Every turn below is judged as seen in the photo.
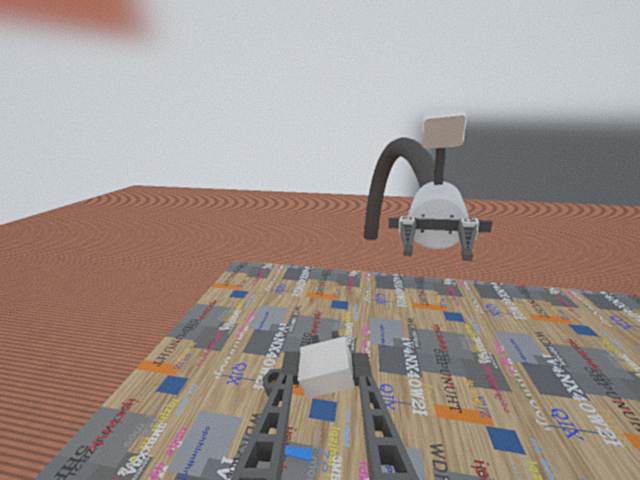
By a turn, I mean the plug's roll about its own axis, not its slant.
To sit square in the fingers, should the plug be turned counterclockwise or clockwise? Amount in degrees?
Clockwise, 17°
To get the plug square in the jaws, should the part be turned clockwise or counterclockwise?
Clockwise
